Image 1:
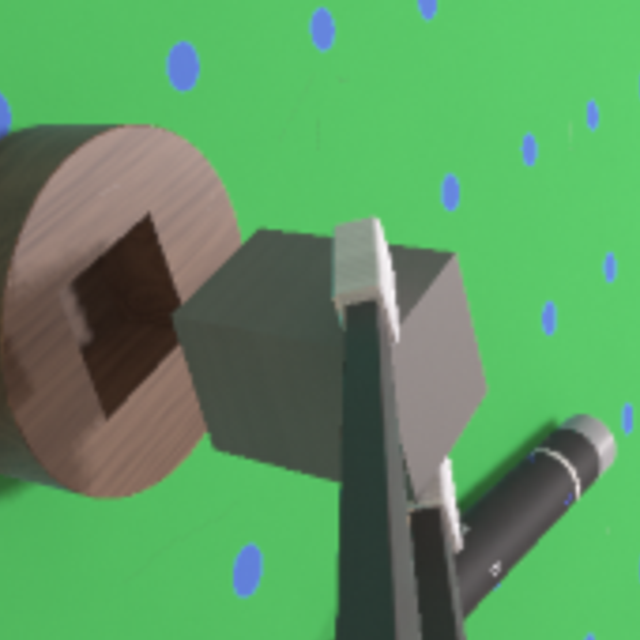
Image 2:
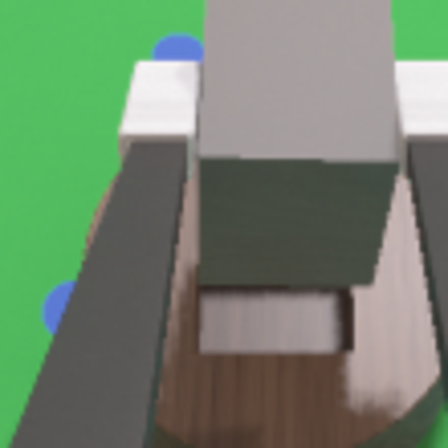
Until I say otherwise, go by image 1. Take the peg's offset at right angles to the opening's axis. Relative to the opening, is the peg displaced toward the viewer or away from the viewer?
Away from the viewer
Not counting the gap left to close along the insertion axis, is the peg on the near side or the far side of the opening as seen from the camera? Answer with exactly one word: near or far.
far
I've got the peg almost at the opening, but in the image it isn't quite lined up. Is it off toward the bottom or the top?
bottom
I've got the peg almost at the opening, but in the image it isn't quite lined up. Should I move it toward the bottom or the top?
top
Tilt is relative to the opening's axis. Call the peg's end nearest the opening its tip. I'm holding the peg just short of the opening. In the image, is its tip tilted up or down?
Up
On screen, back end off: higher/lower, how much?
Lower, 3°
